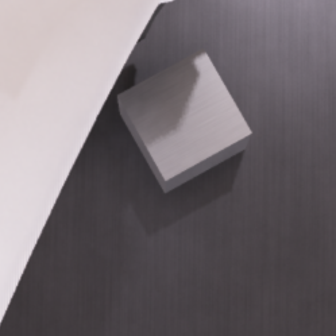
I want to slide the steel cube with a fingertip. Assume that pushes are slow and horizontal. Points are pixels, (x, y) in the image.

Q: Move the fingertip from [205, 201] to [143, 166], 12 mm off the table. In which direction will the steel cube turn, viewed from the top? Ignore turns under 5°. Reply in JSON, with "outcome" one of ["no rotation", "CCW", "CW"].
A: {"outcome": "CW"}
